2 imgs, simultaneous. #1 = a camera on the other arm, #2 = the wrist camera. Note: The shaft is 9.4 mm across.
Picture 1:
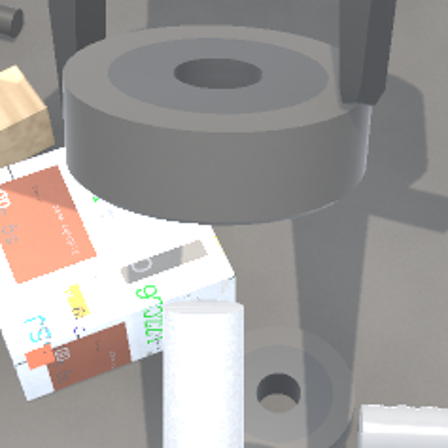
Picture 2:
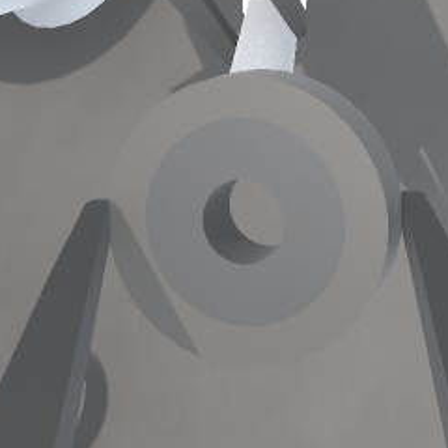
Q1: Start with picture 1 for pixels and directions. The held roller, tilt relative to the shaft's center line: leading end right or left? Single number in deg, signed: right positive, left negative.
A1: -1

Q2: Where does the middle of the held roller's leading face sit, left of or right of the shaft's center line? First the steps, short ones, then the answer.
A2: Leading end at [215, 161], shaft at [203, 306]
Gap along the axis ≈ 16.2 mm
Pushed straight on, it lands at [215, 296]
Its miss has a component of 12.1 px right
Scale that way ≈ 8.46 px/mm
Offset = 12.1 / 8.46 = 1.4 mm
Answer: right

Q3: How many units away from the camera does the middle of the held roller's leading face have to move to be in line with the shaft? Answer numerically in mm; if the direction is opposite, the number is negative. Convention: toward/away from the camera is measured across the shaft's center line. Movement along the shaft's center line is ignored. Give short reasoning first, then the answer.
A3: Picture 1: leading end at [215, 161], shaft at [203, 306]
Picture 2: leading end at [267, 205], shaft at [254, 111]
Let g be the gap along the axis, d the offset away from picture 1's camera, and s the offset to the right in picture 1
s ≈ 1.4 mm
In picture 1 it looks 17.2 mm out along the axis: 0.98 g + 0.18 d = 17.2
In picture 2 it looks 3.9 mm across the axis (right is positive): 0.71 d - 0.7 s = 3.9
Solving: g = 16.3 mm, d = 6.9 mm
Answer: -6.9

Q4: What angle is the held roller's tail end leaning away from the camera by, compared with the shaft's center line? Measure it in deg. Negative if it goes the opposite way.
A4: -19
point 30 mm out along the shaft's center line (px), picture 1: [203, 41]
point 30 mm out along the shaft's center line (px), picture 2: [236, 207]
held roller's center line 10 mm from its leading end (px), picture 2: [245, 220]
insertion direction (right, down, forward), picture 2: [0.06, -0.27, 0.96]
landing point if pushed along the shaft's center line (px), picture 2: [274, 154]
